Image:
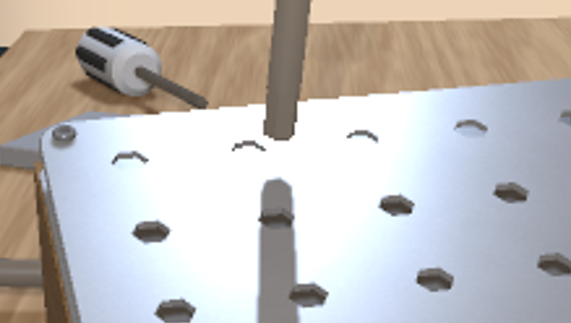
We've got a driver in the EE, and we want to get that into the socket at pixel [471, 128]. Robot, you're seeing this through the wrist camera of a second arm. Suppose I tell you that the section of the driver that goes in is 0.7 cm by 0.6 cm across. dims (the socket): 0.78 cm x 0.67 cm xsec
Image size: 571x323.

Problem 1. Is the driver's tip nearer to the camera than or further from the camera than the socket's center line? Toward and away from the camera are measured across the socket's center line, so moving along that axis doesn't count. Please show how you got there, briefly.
Leading end at (278, 135), socket at (471, 128)
Gap along the axis ≈ 5.4 mm
Pushed straight in, it lands at (277, 157)
Its miss has a component of 48.9 px nearer to the camera
Scale that way ≈ 2.6 px/mm
Offset = 48.9 / 2.6 = 18.8 mm
=> Nearer

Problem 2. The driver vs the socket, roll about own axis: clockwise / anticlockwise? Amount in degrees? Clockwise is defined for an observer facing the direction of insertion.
Unclear from this view: somewhere between 6 deg clockwise and 29 deg anticlockwise. I'd look again from closer, or from another side.

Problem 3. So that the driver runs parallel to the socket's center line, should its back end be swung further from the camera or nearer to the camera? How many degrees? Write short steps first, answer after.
Leading end at (278, 135)
20 mm back along its center line: (288, 42)
If it were straight, that would be at (283, 50)
The difference has a component of 10.5 px further from the camera
At about 2.57 px/mm, that's 10.5 / 2.57 = 4.1 mm
Its back end leans asin(4.1 / 20) = 12° that way, so its leading end points nearer to the camera
=> Nearer, 12 deg
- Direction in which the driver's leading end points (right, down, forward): [-0.12, 0.90, 0.41]
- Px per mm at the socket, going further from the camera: 2.5
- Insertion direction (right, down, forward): [-0.08, 0.80, 0.59]
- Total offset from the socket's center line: 44.3 mm
